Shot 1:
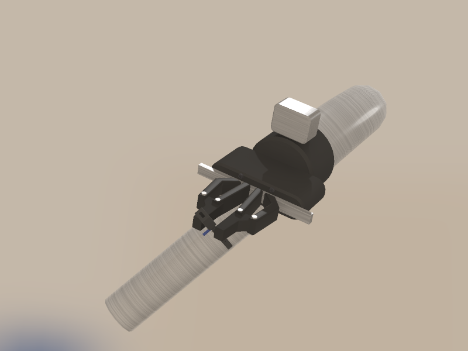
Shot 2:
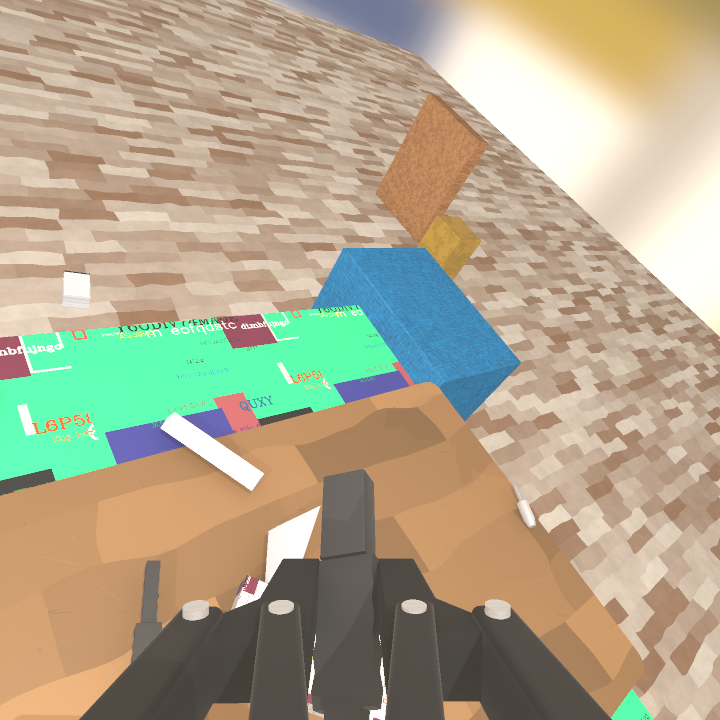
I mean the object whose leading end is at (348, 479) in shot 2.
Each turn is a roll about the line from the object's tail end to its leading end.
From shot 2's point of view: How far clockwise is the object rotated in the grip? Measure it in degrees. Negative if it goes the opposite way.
-22

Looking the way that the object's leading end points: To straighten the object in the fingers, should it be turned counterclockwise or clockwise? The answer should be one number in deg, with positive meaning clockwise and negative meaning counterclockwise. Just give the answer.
22
